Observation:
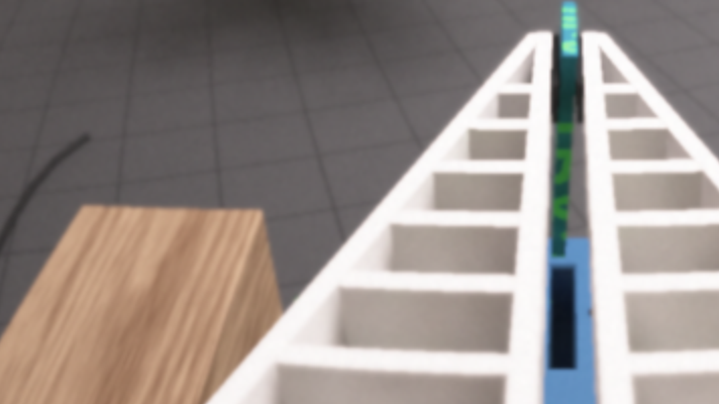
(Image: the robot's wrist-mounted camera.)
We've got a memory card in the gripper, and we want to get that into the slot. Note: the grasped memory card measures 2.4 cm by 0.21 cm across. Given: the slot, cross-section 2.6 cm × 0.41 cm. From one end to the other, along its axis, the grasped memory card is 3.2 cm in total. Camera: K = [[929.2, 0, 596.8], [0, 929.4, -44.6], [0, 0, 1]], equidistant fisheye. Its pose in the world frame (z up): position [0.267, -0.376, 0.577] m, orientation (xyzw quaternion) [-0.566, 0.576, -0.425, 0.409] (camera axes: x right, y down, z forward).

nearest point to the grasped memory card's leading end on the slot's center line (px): [560, 242]
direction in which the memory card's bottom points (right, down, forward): [-0.06, 0.97, 0.24]
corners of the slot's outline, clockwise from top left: [550, 265], [574, 265], [574, 367], [547, 367]
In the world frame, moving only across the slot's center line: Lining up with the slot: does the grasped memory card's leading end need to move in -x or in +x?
-x
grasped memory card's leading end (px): [558, 217]
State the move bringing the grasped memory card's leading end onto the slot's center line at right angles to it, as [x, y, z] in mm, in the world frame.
[-6.8, -0.4, 0.0]
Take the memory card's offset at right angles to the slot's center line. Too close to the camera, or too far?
Too far.
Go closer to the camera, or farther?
Closer.
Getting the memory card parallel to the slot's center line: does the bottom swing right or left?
right
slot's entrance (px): [561, 313]
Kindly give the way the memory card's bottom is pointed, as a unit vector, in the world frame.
[-0.06, 0.06, -1.00]
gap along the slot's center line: 14 mm
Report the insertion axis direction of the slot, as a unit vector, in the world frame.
[0.00, 0.00, -1.00]
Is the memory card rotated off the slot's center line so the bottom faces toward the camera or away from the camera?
toward
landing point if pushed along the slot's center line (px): [559, 287]
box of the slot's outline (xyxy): [547, 265, 574, 367]
